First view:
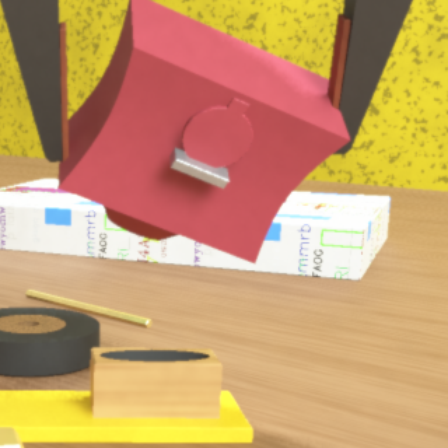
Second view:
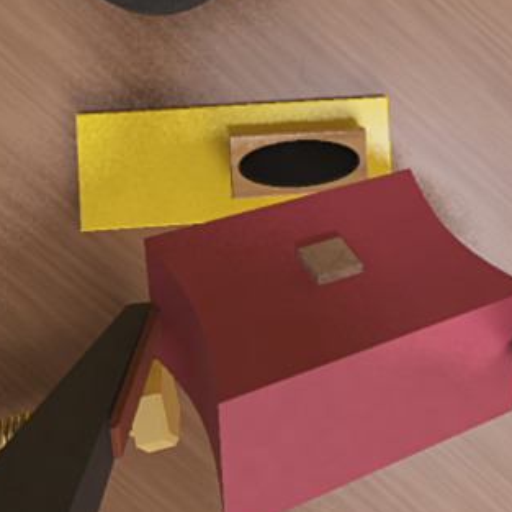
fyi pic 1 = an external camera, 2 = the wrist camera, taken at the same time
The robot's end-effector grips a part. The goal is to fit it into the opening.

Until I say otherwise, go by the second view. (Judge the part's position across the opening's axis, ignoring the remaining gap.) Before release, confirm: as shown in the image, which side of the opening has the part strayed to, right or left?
Left

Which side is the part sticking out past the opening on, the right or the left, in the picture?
left

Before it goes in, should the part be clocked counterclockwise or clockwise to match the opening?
clockwise

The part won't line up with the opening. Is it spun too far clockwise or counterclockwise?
It's spun 3° too far counterclockwise.

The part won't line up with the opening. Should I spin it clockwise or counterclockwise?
Spin it 3° clockwise.

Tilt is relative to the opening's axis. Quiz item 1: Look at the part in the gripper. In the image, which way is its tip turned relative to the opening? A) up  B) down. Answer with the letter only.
A

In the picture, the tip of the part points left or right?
left

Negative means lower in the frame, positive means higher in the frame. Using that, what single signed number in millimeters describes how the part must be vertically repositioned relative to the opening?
+8 mm

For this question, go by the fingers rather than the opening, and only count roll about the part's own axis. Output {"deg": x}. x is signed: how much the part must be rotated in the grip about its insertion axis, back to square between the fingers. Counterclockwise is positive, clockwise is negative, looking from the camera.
{"deg": 2}
